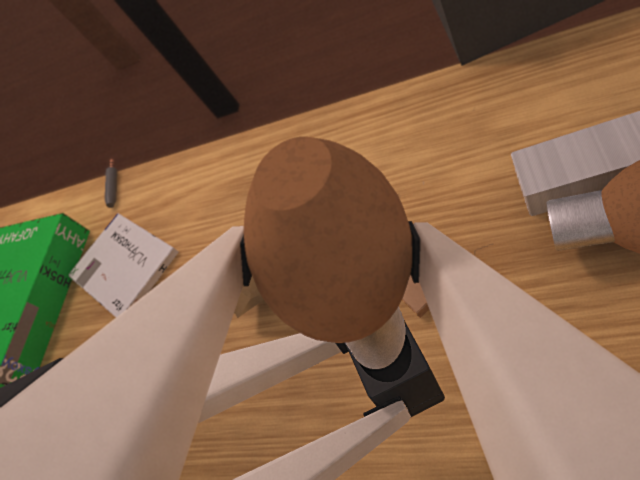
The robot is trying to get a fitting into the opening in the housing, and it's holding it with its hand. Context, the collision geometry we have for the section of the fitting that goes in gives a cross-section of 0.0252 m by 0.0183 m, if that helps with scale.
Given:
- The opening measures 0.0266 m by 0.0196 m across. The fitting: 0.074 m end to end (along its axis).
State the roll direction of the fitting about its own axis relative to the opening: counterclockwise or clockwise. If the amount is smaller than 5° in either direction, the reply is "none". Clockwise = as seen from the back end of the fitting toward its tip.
Clockwise
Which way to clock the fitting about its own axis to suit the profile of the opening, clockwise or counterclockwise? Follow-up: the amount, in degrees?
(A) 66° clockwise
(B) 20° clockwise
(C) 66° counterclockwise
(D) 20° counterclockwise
D
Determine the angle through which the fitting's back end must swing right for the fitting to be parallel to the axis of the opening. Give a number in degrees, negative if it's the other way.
-2
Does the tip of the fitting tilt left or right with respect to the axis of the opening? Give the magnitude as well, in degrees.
Left, 2°
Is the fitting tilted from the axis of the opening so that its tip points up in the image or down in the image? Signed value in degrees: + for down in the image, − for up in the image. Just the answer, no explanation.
1
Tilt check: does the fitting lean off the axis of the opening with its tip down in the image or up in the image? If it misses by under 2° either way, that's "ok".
ok
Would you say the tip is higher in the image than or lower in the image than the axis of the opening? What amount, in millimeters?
Lower, 7 mm
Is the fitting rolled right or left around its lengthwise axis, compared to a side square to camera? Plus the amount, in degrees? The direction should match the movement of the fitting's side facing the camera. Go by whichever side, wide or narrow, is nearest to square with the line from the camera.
Left, 21°
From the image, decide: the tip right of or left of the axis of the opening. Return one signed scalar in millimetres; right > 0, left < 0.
5
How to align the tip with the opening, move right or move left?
Left
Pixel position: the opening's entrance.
x=382, y=347
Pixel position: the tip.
x=377, y=332
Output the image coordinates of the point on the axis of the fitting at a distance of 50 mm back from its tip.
x=326, y=237
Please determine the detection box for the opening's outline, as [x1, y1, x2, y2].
[354, 316, 411, 382]
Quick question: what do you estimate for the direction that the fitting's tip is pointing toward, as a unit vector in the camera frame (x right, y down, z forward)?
[0.32, 0.59, 0.74]
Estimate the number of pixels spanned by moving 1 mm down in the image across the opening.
2.6
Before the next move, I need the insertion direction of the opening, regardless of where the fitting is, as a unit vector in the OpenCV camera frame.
[0.35, 0.56, 0.75]
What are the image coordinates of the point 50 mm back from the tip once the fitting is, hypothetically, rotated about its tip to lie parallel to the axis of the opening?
x=320, y=242
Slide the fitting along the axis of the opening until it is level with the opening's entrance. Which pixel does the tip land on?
x=396, y=363
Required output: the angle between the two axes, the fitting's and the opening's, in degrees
2°
